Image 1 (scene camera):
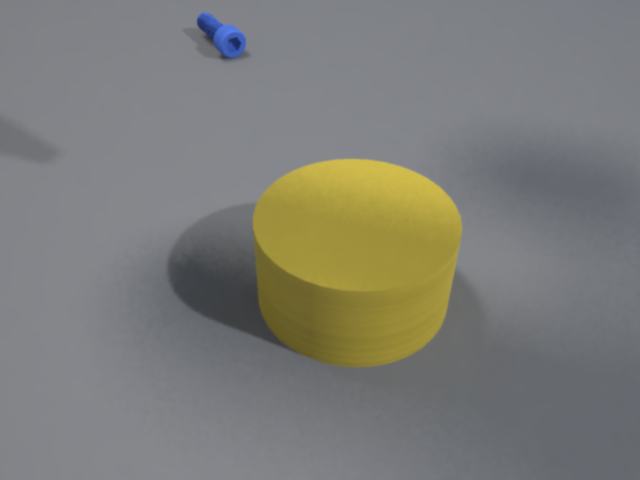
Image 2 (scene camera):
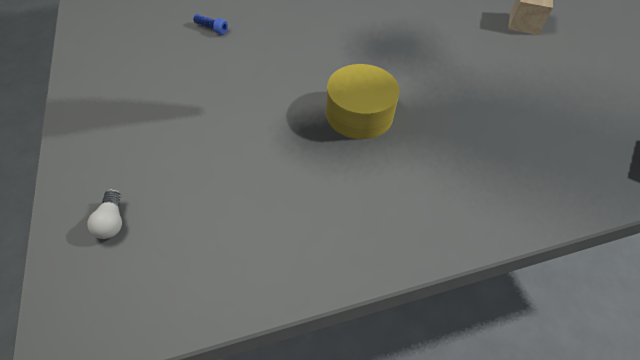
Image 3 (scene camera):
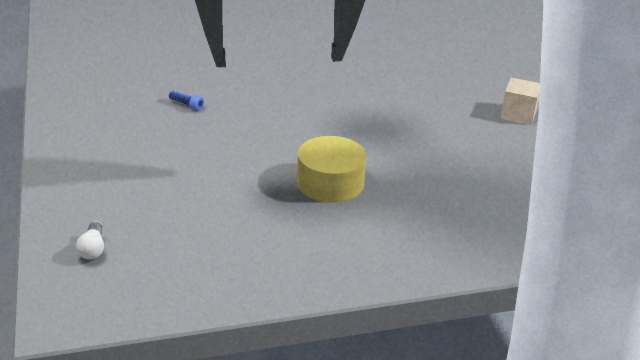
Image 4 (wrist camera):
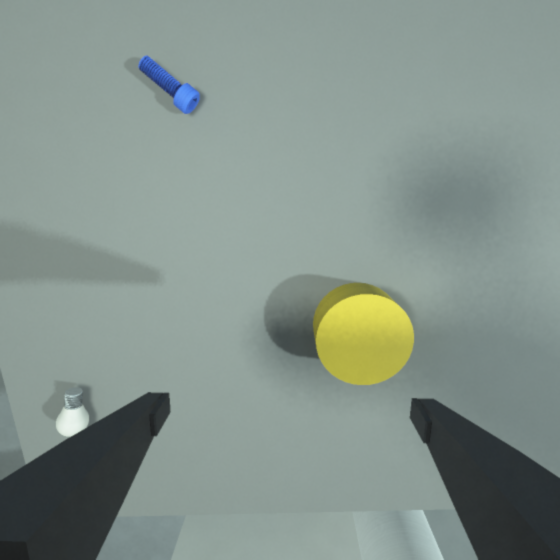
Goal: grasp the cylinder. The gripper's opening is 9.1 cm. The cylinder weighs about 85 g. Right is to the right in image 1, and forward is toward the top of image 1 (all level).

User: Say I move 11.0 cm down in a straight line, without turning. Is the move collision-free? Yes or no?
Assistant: No
